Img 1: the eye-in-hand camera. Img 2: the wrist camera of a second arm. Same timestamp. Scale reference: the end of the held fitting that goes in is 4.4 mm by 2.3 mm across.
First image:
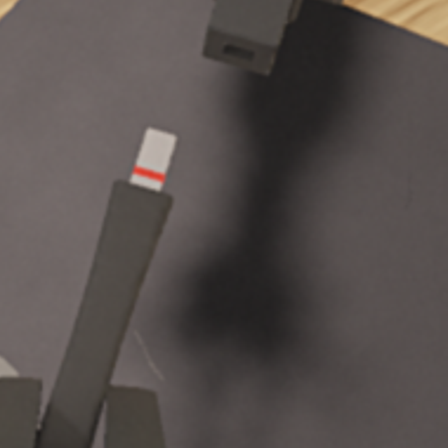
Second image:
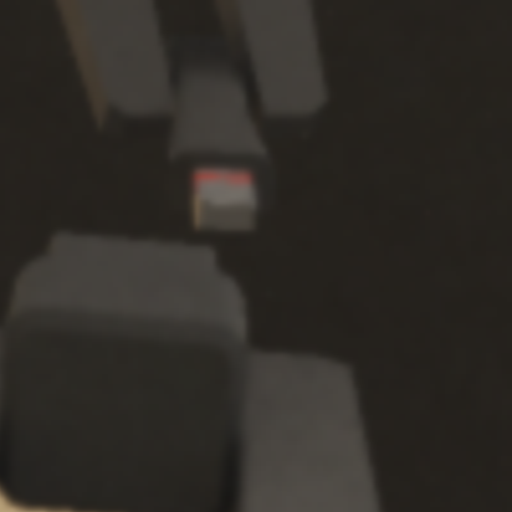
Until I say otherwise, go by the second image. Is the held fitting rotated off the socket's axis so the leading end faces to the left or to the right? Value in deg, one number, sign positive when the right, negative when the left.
1.1

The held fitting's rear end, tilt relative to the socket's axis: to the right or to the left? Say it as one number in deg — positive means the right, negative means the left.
-1.1

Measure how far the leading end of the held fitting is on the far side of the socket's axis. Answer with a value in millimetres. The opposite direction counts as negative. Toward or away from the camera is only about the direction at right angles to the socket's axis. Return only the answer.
-2

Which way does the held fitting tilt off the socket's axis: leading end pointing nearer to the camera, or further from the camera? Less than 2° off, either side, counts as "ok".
ok

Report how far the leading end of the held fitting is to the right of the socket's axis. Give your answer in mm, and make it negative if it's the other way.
7

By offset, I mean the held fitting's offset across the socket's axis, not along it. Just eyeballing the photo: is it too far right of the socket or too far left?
It's too far right.
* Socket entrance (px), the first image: (238, 52)
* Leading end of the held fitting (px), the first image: (161, 135)
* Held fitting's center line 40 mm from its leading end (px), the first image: (80, 389)
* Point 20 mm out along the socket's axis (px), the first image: (203, 160)
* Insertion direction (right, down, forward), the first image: [0.33, -0.86, 0.39]
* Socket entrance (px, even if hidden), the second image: (128, 304)
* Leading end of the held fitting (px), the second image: (226, 215)
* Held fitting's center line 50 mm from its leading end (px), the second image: (205, 84)
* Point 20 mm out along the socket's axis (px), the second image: (134, 231)
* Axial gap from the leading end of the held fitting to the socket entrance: 19 mm
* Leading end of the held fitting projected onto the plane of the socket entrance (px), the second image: (232, 283)
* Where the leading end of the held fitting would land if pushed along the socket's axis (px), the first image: (196, 33)
